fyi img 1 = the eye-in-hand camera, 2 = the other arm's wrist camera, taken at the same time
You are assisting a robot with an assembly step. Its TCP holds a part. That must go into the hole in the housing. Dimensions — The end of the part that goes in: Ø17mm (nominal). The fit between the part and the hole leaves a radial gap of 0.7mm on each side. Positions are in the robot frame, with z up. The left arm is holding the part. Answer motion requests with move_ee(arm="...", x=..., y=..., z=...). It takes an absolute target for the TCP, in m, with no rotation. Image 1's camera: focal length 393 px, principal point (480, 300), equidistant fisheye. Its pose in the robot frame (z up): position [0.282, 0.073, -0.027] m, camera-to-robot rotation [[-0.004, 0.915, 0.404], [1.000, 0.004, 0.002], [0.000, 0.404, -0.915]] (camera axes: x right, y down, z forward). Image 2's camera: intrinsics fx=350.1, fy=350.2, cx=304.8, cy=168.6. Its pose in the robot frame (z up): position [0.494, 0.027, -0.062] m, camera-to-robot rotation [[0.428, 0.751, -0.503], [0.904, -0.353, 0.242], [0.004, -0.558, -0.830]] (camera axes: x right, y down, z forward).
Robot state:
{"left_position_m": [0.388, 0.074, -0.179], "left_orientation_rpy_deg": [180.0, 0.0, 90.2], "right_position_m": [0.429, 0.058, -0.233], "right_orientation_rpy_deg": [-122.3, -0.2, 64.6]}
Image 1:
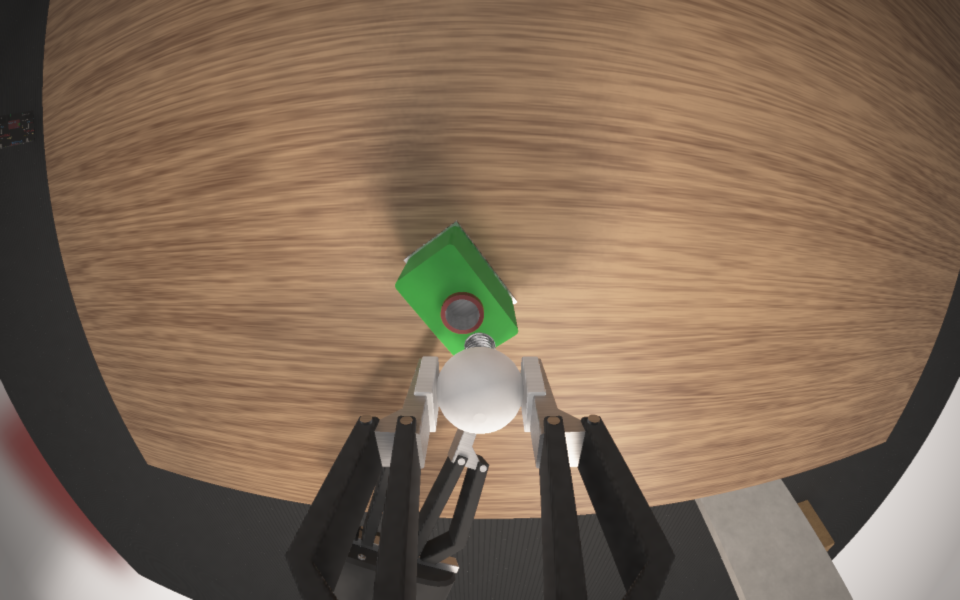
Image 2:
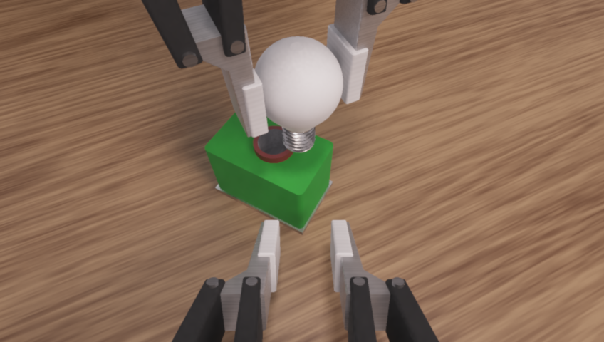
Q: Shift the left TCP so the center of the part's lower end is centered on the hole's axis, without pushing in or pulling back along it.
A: move_ee(arm="left", x=0.375, y=0.064, z=-0.179)
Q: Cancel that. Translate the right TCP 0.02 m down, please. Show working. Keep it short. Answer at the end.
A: Now at [0.429, 0.058, -0.233]
Move by [0.000, 0.000, -0.020]
x: 0.429 + 0.000 = 0.429
y: 0.058 + 0.000 = 0.058
z: -0.233 - 0.020 = -0.253
Answer: move_ee(arm="right", x=0.429, y=0.058, z=-0.253)
